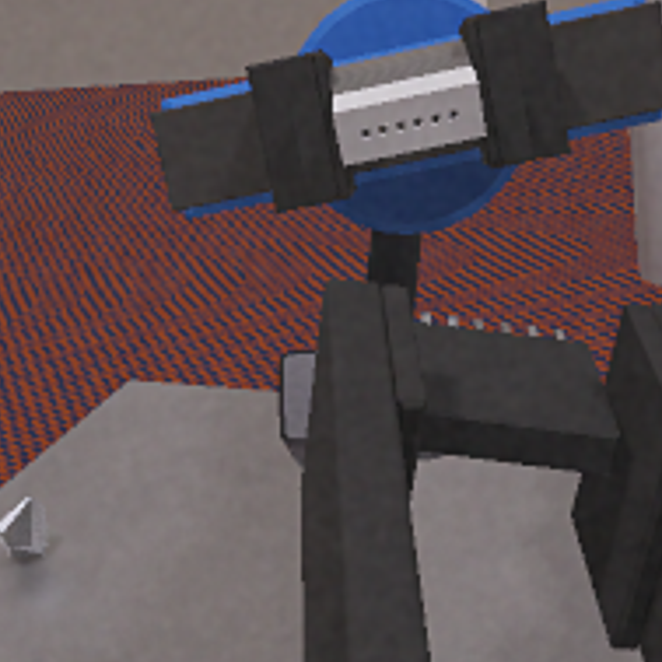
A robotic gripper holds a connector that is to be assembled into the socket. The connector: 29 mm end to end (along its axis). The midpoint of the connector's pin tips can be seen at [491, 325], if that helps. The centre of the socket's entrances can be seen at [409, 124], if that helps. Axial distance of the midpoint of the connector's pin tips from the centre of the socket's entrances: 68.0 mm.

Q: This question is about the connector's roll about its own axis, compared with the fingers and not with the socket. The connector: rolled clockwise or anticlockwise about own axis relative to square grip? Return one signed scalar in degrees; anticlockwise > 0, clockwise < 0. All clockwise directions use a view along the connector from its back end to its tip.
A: -1

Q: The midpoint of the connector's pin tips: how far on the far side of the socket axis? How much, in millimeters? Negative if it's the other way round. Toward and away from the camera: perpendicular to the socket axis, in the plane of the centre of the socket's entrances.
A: -1

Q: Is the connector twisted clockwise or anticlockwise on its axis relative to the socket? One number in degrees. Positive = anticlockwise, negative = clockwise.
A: -18

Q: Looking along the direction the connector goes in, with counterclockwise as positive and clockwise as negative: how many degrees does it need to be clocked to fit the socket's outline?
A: 18°
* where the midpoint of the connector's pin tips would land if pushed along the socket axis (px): [437, 111]

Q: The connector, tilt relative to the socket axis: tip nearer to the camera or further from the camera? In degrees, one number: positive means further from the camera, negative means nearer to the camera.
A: +9

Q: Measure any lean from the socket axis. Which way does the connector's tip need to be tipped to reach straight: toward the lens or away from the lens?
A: Toward the lens, by 9°.
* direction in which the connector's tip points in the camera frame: [0.14, -0.34, 0.93]
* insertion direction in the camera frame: [0.06, -0.48, 0.88]
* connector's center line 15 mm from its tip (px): [498, 378]

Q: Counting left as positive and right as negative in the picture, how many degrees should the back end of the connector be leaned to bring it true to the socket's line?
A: -2°

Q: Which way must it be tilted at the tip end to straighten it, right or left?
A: left
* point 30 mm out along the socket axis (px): [423, 200]
